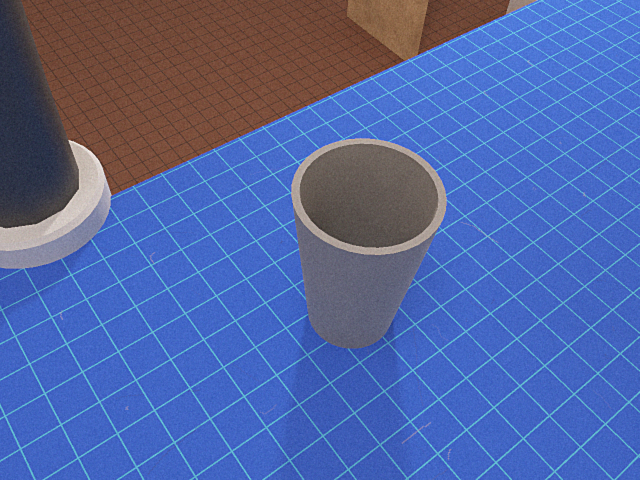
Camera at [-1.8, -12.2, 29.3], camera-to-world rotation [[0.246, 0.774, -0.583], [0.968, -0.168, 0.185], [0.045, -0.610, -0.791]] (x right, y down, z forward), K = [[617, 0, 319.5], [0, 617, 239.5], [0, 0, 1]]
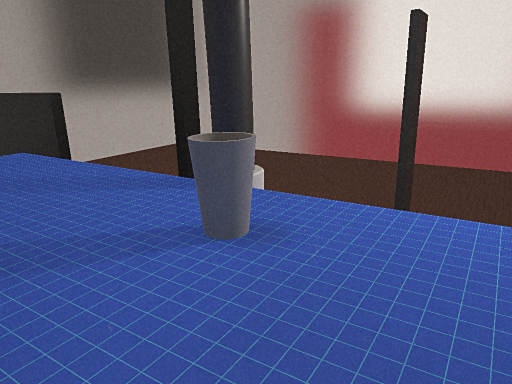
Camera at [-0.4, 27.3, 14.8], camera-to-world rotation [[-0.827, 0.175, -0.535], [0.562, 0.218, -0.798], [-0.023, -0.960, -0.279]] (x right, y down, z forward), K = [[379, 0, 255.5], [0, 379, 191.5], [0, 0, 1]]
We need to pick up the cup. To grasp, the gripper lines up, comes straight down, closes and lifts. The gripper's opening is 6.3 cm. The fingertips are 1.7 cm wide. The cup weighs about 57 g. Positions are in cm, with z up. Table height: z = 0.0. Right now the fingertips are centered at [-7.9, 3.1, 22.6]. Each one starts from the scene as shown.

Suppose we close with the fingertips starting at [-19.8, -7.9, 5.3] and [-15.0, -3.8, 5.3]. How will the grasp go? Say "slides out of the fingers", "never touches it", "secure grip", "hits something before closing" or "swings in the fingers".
hits something before closing

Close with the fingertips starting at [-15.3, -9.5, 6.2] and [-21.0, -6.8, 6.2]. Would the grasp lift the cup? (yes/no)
no
